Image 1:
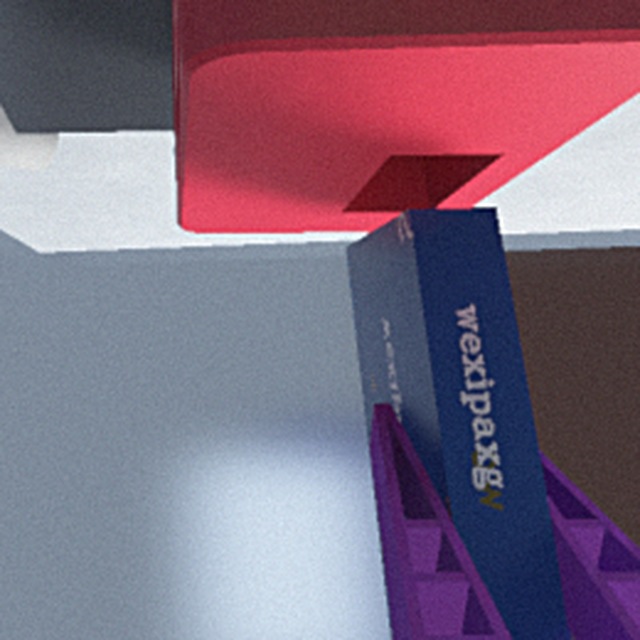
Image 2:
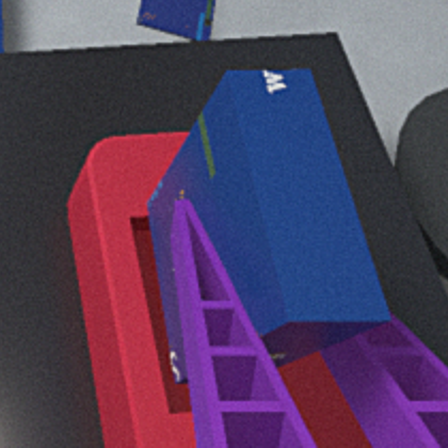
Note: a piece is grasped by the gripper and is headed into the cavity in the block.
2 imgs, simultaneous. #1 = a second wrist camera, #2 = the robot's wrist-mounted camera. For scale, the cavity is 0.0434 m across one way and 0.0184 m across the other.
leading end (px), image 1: (412, 229)
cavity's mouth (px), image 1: (412, 187)
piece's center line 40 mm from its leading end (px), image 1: (445, 462)
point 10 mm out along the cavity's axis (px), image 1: (419, 241)
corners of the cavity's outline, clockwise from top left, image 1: (389, 155), (506, 153), (430, 212), (340, 213)
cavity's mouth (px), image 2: (184, 305)
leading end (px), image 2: (190, 287)
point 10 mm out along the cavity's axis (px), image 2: (196, 298)
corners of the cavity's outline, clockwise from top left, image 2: (128, 217), (198, 212), (248, 407), (169, 414)
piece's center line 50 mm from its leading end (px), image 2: (253, 227)
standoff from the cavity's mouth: 7.2 mm
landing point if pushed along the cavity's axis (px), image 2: (182, 293)
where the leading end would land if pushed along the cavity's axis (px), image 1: (407, 191)

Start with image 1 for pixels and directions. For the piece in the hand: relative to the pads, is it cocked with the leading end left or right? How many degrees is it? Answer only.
left, 2 degrees

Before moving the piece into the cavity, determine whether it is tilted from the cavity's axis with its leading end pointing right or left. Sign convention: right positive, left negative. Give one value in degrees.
-1

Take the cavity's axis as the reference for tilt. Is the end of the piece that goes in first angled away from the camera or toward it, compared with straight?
toward

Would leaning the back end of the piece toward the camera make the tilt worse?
No

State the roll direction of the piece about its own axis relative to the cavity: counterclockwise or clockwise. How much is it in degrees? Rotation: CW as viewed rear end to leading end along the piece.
clockwise, 4 degrees

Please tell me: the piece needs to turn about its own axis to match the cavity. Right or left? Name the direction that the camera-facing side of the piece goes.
left

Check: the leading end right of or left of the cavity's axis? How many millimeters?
left, 0.9 mm

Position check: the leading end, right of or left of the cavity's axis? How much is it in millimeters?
left, 0.9 mm

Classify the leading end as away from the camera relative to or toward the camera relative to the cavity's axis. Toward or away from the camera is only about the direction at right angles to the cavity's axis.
away

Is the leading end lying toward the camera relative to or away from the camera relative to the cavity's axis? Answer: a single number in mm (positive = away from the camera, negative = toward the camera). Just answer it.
+2.7
